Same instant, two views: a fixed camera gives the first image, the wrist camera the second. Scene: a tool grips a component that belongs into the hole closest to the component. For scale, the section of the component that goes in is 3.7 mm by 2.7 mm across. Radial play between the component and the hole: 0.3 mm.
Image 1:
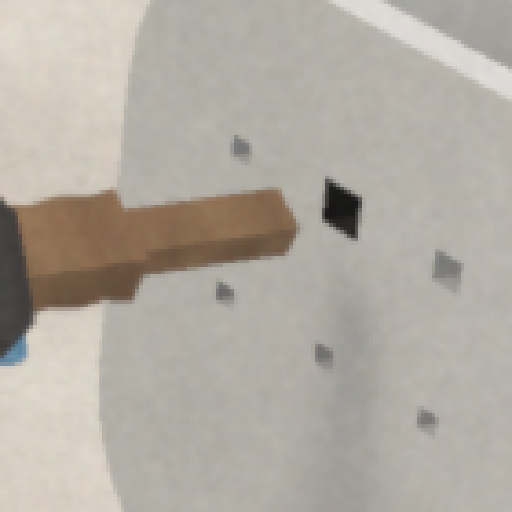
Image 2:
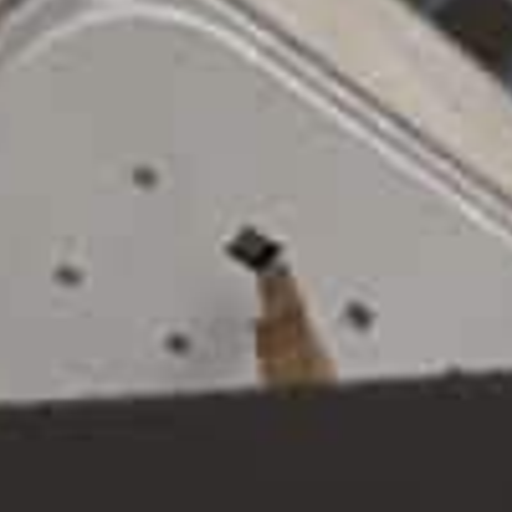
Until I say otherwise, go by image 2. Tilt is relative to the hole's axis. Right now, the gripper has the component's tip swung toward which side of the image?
Right
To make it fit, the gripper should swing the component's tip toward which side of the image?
Left
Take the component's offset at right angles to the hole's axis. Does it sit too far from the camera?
Yes.
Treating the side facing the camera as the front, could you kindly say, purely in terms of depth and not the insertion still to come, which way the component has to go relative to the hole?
Toward the front
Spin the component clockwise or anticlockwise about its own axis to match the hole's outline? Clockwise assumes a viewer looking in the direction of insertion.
Anticlockwise
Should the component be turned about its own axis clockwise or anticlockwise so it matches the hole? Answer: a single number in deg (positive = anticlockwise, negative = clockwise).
27
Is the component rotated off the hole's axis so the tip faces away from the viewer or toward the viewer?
Away
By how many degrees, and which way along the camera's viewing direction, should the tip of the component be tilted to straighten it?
5° toward the camera
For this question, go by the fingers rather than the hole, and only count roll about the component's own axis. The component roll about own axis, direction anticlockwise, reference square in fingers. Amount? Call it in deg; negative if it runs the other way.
20
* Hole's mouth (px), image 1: (341, 209)
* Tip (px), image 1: (283, 220)
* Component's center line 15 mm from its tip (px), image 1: (88, 249)
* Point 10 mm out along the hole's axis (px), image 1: (222, 230)
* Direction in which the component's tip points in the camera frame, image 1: [0.92, -0.18, 0.36]
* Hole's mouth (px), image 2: (254, 250)
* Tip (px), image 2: (279, 282)
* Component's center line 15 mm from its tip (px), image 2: (296, 361)
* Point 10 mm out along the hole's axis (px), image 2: (275, 302)
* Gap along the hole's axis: 5.7 mm
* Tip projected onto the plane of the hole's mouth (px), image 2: (266, 252)
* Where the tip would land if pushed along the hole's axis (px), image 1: (351, 209)
